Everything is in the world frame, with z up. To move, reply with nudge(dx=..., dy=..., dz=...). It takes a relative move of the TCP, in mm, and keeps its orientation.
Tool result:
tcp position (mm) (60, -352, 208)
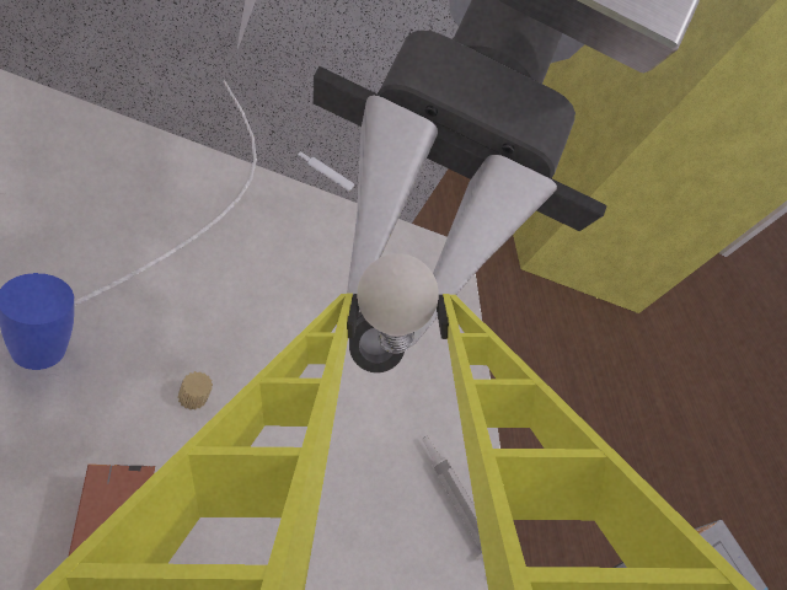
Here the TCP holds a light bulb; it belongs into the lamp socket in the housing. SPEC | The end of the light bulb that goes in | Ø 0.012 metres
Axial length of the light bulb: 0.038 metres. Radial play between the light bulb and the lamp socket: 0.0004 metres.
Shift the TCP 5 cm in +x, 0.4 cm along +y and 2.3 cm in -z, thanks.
nudge(dx=50, dy=4, dz=-23)
